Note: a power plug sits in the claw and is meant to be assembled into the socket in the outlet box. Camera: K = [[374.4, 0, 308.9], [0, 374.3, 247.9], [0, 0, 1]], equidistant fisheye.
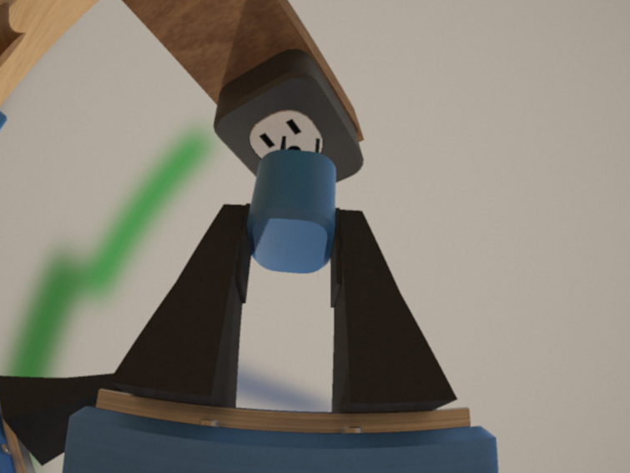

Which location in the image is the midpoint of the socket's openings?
[286, 142]

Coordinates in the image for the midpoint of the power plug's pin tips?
[300, 152]

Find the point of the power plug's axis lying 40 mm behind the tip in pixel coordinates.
[291, 235]

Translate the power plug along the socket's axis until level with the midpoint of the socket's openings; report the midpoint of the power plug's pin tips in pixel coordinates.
[298, 137]

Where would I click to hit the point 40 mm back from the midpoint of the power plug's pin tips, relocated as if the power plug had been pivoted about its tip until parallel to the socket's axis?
[308, 231]

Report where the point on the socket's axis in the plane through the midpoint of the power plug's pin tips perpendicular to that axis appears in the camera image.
[287, 157]

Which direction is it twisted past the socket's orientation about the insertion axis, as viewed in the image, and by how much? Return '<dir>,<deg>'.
clockwise,32

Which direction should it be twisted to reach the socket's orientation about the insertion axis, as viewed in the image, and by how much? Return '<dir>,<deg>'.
counterclockwise,32

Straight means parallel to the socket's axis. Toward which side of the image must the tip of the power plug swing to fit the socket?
Left

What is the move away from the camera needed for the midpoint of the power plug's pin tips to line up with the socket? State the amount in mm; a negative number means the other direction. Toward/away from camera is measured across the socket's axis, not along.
+2.1

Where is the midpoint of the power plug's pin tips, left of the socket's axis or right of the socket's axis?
right

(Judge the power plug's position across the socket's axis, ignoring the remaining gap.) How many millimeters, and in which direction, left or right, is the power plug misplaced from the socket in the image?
5.1 mm, right

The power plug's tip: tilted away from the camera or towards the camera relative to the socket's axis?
towards

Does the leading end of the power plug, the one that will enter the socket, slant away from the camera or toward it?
toward

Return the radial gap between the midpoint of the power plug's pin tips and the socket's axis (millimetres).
5.6 mm

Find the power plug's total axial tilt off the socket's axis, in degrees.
9°
